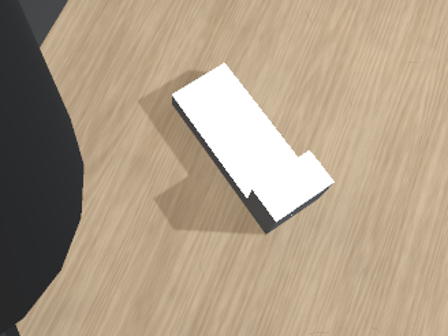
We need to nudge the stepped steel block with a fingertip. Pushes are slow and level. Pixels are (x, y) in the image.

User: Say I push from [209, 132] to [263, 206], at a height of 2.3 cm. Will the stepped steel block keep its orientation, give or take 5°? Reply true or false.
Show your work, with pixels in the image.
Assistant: In the image, it goes mostly down.
The center of mass is at [254, 155]. Projected to the push's height, it's at [257, 149].
The push's line passes left of the center of mass.
Pushing down, left of the center of mass, turns it counterclockwise.
Answer: false
